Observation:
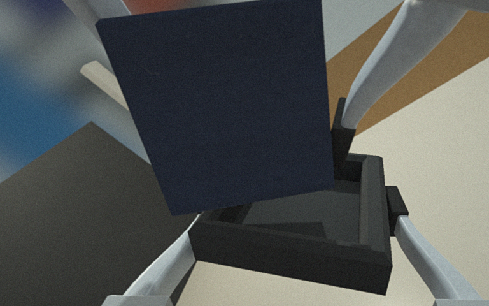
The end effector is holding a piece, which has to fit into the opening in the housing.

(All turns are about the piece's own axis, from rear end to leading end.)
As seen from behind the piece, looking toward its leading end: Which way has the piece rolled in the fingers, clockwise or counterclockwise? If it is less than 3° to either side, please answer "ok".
counterclockwise
